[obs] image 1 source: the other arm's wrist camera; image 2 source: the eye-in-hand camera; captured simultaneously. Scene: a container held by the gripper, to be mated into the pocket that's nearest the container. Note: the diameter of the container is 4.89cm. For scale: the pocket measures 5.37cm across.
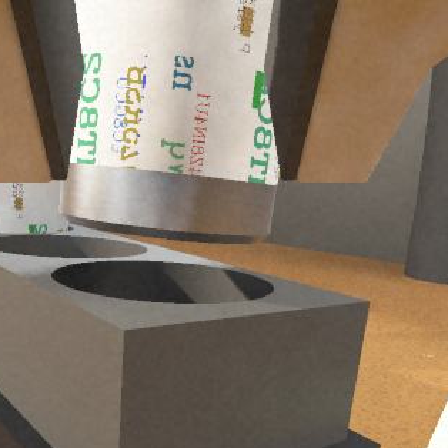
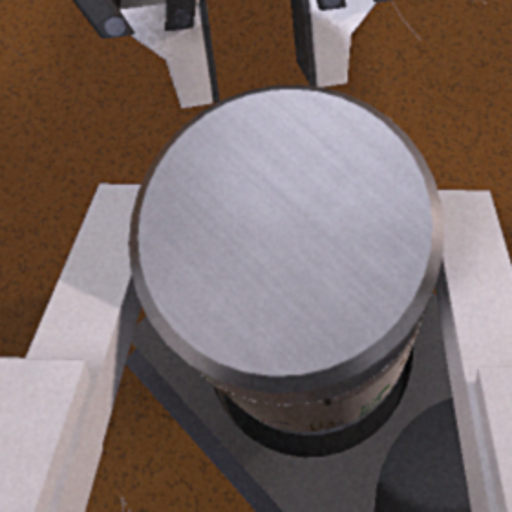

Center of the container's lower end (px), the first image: [164, 229]
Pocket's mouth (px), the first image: [163, 278]
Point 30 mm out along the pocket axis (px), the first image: [171, 148]
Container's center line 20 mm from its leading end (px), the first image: [173, 140]
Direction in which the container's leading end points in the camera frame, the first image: [-0.11, 0.96, 0.27]
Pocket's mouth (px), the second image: [310, 342]
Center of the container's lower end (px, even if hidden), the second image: [310, 326]
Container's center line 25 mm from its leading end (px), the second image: [305, 304]
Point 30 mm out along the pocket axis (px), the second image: [309, 315]
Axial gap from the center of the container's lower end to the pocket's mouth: 11.8 mm
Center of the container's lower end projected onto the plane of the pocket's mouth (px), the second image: [311, 336]
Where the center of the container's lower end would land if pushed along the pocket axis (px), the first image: [161, 279]
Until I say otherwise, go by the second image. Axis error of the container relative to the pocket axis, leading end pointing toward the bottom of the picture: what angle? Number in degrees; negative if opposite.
-1
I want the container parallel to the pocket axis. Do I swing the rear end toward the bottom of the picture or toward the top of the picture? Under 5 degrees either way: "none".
none
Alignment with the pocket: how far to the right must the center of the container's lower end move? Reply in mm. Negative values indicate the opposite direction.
-0.1
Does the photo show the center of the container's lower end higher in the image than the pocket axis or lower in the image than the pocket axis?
Higher
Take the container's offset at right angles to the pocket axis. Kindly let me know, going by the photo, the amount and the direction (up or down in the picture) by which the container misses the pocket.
Up, 1.4 mm
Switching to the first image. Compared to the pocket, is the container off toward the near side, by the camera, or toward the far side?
Toward the near side, 1.4 mm.
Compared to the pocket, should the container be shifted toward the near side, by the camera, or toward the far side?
Toward the far side, 1.4 mm.
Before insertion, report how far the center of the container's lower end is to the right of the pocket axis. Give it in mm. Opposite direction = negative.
-0.5
